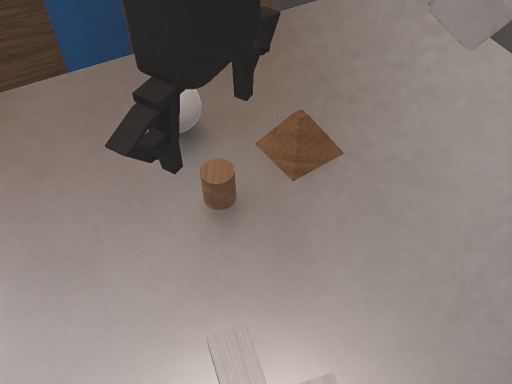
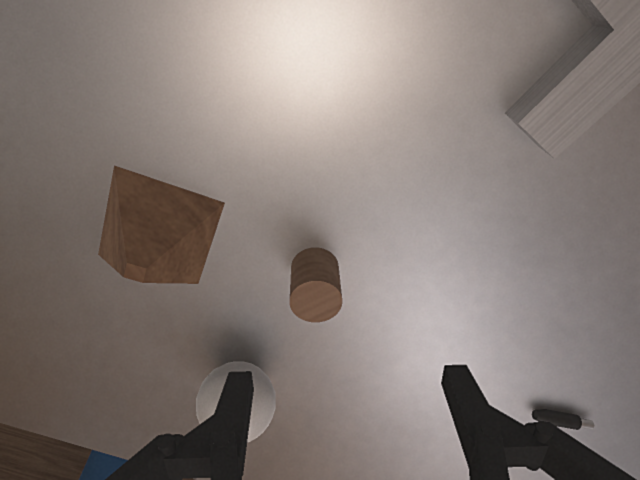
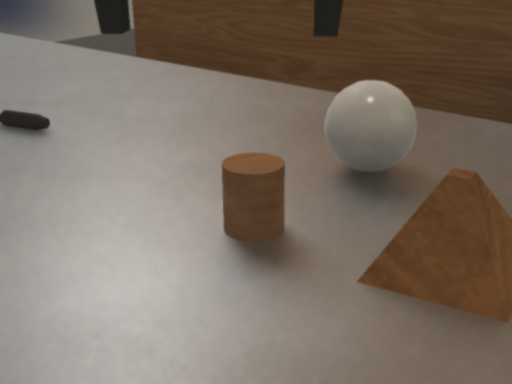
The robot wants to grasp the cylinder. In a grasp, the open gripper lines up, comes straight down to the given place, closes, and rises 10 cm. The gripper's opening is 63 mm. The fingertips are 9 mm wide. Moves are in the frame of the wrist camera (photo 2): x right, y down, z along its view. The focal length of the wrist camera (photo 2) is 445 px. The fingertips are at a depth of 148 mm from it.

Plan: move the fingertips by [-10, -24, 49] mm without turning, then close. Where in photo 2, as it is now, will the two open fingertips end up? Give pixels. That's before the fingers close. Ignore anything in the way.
[247, 292] and [389, 288]

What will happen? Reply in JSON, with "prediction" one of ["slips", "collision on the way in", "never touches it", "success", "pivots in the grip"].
{"prediction": "success"}
